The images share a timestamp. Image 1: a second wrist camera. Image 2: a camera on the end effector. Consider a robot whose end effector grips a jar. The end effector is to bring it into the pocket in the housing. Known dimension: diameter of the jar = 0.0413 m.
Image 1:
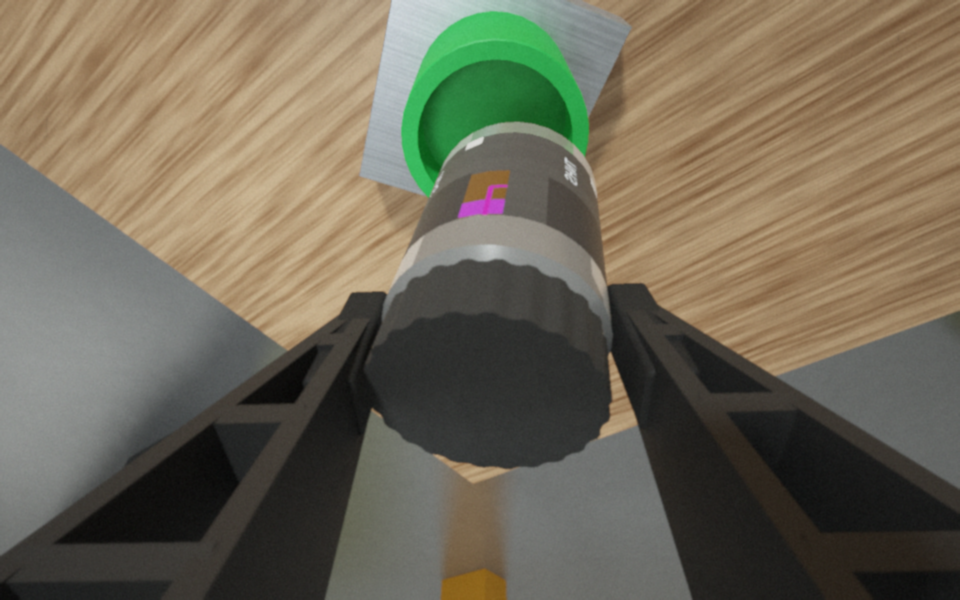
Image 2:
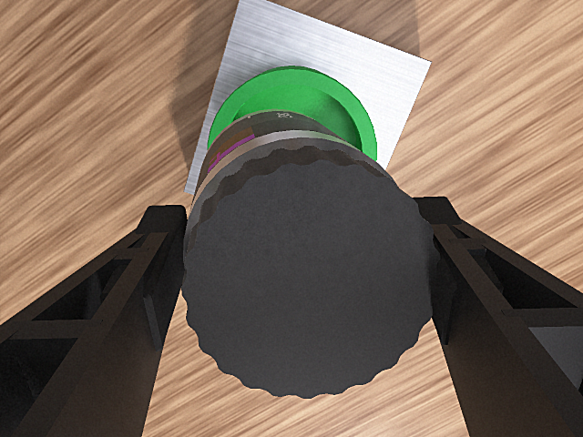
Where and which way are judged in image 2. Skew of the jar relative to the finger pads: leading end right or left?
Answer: left
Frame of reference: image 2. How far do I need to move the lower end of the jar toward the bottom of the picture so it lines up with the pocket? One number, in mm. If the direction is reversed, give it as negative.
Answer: 0.0
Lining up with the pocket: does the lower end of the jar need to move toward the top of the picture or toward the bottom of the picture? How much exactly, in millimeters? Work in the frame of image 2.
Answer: 0.0 mm
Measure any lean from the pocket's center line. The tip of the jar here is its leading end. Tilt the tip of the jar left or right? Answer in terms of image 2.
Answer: Right
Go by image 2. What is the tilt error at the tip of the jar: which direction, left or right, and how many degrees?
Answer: Left, 7.1°
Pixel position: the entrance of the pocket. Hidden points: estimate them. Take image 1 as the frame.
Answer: (494, 143)
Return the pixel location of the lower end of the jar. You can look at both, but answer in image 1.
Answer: (515, 198)
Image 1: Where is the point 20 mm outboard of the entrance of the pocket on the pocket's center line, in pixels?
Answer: (495, 171)
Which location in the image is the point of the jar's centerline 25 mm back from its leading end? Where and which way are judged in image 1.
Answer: (507, 252)
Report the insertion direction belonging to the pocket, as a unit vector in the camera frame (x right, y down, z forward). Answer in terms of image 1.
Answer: [0.00, -0.65, 0.76]
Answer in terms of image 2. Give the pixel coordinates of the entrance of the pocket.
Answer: (291, 157)
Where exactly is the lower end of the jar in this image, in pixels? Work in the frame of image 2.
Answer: (274, 183)
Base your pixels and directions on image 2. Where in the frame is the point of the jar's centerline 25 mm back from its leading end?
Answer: (284, 209)
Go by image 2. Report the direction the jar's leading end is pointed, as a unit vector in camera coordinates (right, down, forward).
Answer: [-0.10, -0.31, 0.95]
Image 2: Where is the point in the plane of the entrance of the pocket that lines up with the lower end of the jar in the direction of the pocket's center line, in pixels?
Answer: (277, 157)
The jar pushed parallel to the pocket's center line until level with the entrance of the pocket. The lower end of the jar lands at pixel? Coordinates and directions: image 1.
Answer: (510, 143)
